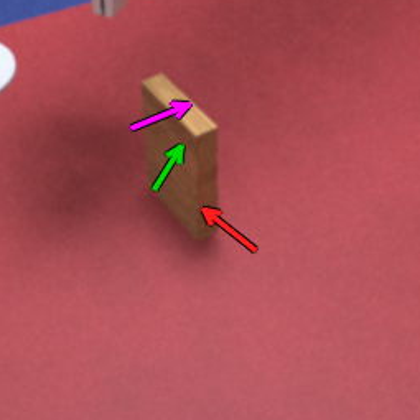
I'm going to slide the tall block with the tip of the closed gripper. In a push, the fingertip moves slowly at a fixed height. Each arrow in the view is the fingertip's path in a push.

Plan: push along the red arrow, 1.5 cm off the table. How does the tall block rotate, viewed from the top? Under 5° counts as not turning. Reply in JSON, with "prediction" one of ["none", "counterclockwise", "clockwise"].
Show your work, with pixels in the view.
The push goes from (254, 249) to (204, 210).
In the view, it goes mostly left.
The center of mass is at (180, 157). Projected to the push's height, it's at (181, 191).
The push's line passes through the center of mass.
Pushing left, through the center of mass, slides it with almost no turn.
Answer: {"prediction": "none"}
